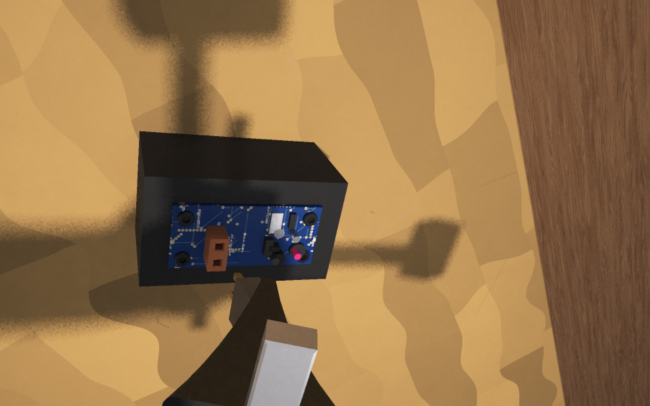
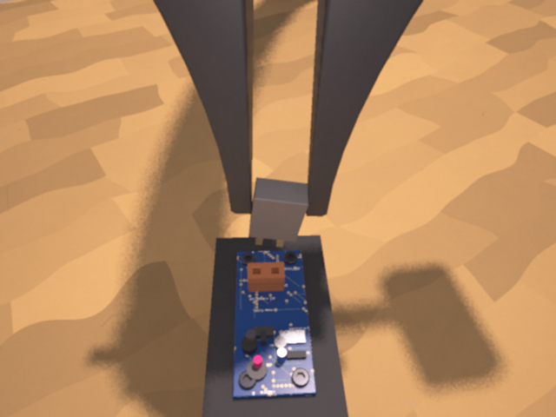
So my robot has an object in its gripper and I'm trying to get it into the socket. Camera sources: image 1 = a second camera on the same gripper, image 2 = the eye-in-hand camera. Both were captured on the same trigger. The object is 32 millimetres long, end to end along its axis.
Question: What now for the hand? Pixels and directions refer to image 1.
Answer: Tilt the object's tail end 8.6 degrees left and 4.5 degrees away from the camera, pivoting on its tip. Roll it 4.2 degrees counterclockwise, as seen from its tail end. Move the object 2.9 mm left. Then push it straight in.
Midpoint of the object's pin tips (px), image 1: (235, 284)
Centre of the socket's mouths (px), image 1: (218, 255)
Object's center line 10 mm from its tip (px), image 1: (243, 297)
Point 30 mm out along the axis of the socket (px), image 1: (231, 300)
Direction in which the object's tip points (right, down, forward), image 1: [-0.45, -0.35, 0.82]
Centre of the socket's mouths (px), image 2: (265, 270)
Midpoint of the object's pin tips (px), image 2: (269, 243)
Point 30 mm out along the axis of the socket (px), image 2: (265, 225)
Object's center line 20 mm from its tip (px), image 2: (276, 213)
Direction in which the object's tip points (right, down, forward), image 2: [-0.14, 0.59, 0.80]
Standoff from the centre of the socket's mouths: 22.5 mm
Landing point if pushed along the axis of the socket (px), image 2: (269, 275)
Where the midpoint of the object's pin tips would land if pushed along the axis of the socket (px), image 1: (224, 252)
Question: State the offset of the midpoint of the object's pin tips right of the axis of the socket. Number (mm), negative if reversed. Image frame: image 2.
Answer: 1.4
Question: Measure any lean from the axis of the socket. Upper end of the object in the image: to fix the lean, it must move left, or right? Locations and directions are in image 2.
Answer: left
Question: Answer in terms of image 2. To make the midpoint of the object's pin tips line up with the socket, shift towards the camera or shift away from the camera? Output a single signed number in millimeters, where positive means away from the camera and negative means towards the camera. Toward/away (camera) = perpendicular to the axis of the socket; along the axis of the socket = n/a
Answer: 2.6
